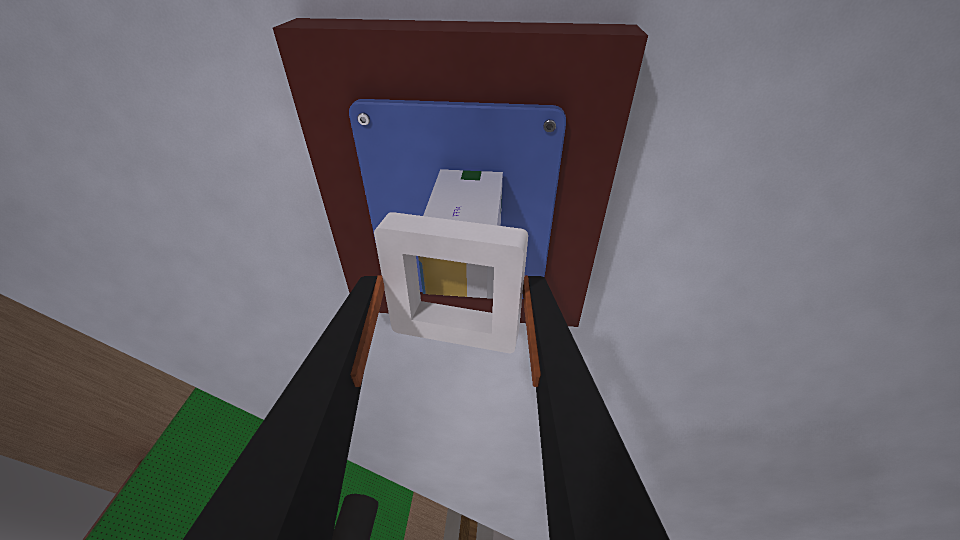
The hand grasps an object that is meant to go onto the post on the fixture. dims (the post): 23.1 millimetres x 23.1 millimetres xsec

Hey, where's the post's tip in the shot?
(455, 273)

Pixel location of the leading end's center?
(457, 276)

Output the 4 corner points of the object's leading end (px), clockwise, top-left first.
(386, 210), (529, 229), (518, 333), (402, 313)

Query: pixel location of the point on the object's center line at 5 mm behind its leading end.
(452, 287)

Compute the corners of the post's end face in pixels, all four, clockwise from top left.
(421, 246), (487, 250), (486, 298), (427, 294)

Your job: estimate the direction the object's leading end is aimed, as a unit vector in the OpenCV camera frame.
[0.22, -0.60, 0.77]

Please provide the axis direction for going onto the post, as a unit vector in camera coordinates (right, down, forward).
[0.10, -0.65, 0.76]

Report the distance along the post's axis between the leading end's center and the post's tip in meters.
0.0045 m

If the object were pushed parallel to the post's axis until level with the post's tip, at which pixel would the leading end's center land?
(459, 266)

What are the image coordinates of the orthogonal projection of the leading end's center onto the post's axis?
(453, 283)

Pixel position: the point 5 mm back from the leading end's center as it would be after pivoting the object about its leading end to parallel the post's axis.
(454, 288)

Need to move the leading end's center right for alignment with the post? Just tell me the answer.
no

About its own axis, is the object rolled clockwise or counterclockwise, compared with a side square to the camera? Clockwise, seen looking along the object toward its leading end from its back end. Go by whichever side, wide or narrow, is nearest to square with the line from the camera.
counterclockwise

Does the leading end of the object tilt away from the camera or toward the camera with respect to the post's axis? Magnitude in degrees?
0.8° away

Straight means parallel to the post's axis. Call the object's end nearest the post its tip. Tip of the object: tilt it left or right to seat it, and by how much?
Left by 7.7°

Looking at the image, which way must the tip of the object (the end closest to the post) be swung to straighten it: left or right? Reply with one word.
left

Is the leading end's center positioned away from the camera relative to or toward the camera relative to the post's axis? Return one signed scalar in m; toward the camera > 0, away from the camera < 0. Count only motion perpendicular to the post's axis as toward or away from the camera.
0.0029

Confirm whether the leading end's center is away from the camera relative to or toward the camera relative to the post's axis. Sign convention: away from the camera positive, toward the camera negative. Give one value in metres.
-0.0029
